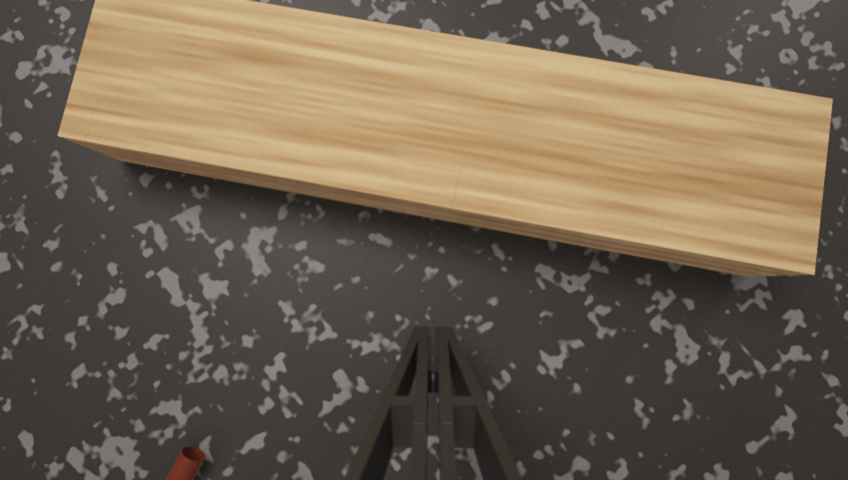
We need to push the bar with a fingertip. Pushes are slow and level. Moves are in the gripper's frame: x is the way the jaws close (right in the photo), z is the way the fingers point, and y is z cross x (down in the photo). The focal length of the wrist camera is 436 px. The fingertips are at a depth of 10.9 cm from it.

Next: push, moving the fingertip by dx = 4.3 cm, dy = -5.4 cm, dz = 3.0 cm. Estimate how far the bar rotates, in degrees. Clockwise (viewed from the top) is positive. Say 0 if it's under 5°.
-23

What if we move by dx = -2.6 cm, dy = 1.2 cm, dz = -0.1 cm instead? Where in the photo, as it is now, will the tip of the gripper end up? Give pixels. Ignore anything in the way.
[331, 378]

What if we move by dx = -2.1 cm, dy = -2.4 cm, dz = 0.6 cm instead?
[348, 239]
